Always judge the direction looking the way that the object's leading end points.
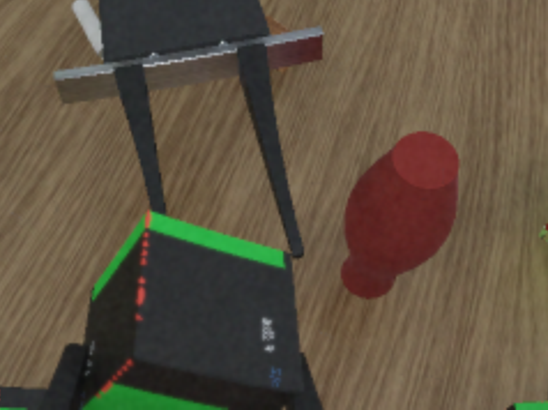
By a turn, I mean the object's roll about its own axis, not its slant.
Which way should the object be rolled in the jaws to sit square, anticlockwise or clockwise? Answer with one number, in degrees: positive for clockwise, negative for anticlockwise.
-24
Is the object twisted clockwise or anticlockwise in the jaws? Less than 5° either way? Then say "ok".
clockwise
